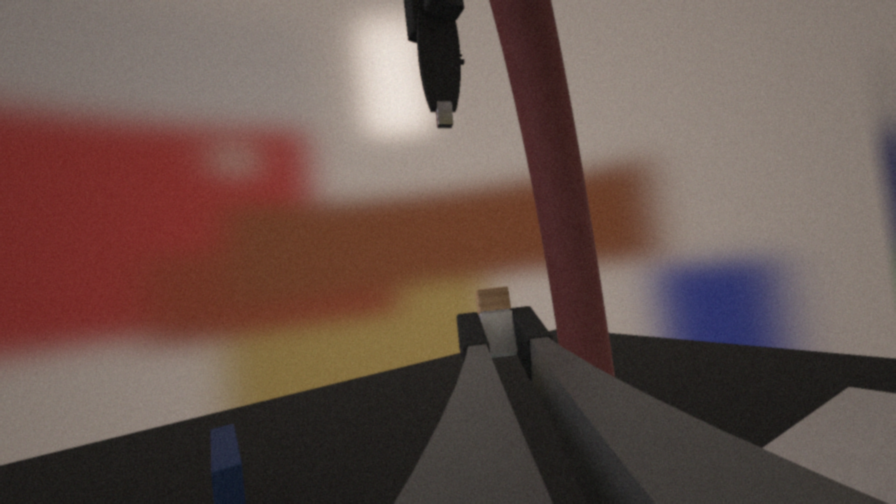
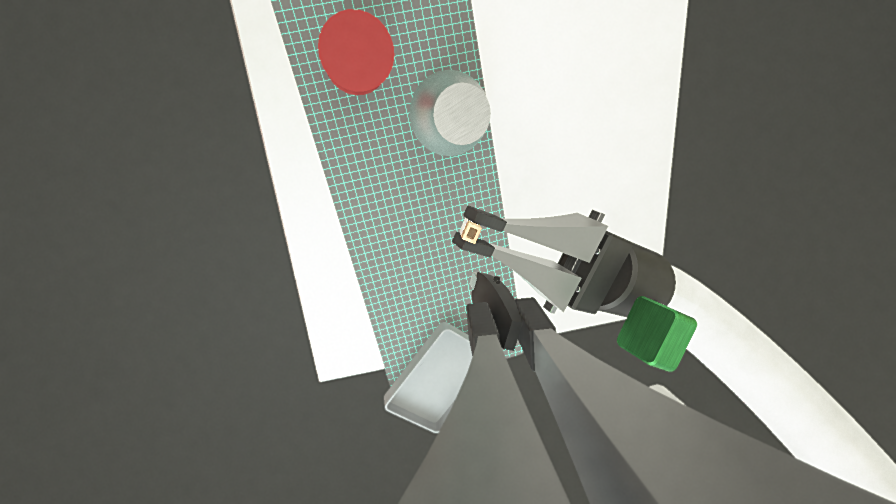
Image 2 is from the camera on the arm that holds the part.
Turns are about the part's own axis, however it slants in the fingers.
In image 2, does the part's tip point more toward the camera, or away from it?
away
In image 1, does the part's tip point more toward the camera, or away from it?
toward
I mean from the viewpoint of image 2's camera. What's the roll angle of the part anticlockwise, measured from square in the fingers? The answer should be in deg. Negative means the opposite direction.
-20
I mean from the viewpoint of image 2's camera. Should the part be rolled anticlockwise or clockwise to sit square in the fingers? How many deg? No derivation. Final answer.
anticlockwise, 20 deg
